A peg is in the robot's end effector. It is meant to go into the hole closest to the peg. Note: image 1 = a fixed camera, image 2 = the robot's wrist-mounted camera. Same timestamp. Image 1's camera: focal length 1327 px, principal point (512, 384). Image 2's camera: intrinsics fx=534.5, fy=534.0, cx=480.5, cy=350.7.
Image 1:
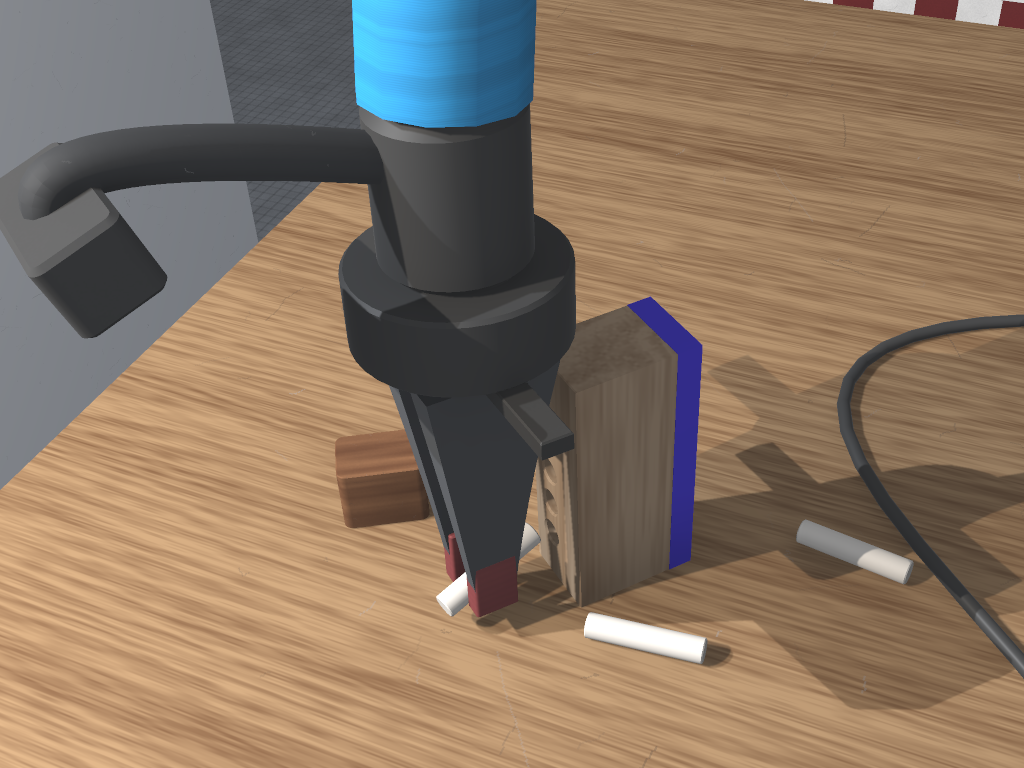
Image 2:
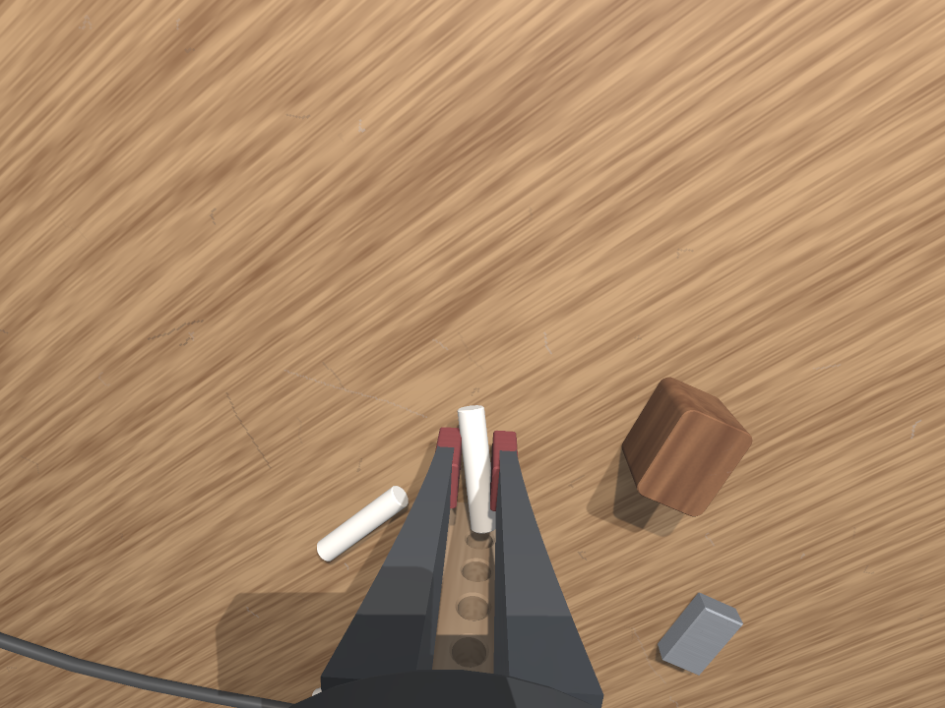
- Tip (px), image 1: (533, 531)
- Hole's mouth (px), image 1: (551, 532)
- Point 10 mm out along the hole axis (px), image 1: (525, 543)
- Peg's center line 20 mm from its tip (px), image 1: (488, 569)
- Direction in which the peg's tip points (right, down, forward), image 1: [0.75, -0.60, 0.29]
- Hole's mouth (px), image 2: (479, 538)
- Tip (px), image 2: (484, 528)
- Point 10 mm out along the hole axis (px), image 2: (481, 513)
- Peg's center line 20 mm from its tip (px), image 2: (477, 468)
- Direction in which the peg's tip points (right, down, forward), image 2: [0.11, 0.99, 0.08]
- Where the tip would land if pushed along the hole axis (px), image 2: (483, 544)
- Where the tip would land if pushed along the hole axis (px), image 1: (549, 524)
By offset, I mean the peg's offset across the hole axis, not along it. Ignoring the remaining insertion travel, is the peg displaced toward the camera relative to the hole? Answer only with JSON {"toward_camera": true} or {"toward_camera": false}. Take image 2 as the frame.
{"toward_camera": true}
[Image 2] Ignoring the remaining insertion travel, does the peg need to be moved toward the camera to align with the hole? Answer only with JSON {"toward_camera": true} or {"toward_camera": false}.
{"toward_camera": false}
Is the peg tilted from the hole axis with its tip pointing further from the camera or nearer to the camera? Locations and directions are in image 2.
Nearer
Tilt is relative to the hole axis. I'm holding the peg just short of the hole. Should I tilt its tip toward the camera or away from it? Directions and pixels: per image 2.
Away from the camera.
